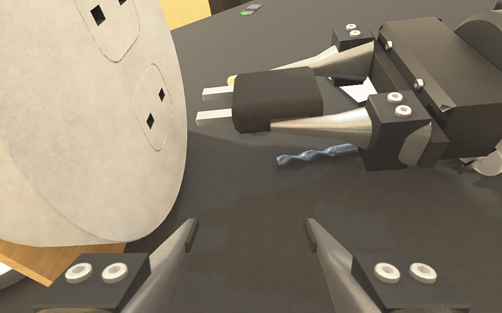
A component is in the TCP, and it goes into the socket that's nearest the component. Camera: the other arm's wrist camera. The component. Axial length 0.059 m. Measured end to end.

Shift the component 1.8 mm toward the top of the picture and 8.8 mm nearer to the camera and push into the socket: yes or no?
Yes. It's already straight, so go ahead.

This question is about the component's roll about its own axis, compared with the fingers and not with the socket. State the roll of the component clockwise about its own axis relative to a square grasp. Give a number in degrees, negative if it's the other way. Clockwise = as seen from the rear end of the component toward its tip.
4

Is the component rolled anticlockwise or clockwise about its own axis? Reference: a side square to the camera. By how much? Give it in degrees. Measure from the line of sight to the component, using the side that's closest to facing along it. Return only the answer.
33° anticlockwise

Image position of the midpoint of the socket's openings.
(156, 107)

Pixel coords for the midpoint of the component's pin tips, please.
(200, 106)

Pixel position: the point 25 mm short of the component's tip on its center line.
(248, 101)

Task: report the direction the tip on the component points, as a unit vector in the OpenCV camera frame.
[-0.99, 0.08, 0.09]

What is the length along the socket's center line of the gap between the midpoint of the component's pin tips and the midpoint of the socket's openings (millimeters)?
19.4

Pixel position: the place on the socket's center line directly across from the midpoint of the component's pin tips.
(195, 103)

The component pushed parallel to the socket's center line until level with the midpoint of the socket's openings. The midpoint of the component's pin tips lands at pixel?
(164, 110)

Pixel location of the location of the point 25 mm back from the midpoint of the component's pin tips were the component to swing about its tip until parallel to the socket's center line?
(248, 101)
